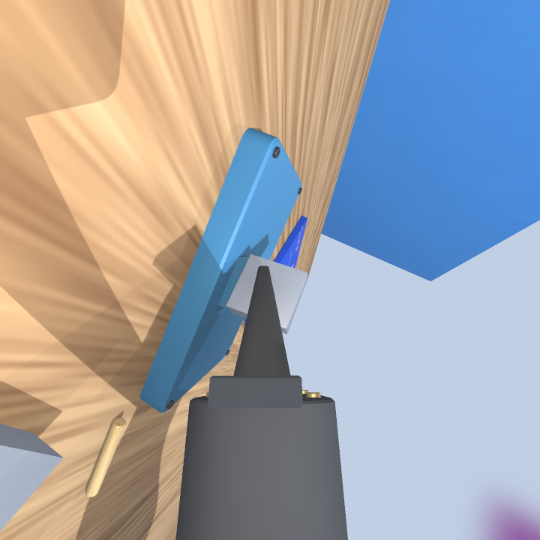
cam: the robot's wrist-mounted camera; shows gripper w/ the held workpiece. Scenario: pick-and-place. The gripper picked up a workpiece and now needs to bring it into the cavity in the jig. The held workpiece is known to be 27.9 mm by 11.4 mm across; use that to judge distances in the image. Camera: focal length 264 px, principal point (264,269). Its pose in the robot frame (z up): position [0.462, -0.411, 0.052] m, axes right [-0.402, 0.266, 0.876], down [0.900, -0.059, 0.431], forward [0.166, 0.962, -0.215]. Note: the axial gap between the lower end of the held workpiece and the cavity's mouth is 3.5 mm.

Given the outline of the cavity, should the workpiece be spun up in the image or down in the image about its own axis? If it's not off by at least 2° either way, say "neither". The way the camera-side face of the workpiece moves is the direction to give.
down
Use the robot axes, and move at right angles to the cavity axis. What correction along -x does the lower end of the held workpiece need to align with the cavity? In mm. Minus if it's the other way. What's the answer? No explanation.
-3.0
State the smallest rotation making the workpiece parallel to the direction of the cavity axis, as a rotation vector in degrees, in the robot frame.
[-1, 8, 0]
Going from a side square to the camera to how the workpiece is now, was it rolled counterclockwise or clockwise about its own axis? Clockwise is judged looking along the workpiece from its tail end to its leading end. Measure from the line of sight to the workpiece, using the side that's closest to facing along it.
clockwise
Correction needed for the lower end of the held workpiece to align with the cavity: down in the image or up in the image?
down
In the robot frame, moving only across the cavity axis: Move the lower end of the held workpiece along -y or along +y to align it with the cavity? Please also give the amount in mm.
+y, 0.1 mm
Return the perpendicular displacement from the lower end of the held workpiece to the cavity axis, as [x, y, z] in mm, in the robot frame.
[3.0, 0.1, 0.0]
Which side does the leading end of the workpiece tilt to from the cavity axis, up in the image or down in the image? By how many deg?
down, 7°
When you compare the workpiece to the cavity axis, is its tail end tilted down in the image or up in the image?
up
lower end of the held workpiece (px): (240,283)
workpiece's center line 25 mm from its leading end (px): (288,300)
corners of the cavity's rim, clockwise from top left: (238,258), (248,257), (226,309), (214,315)
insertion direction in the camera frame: [-0.88, -0.43, 0.22]
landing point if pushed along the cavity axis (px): (234,280)
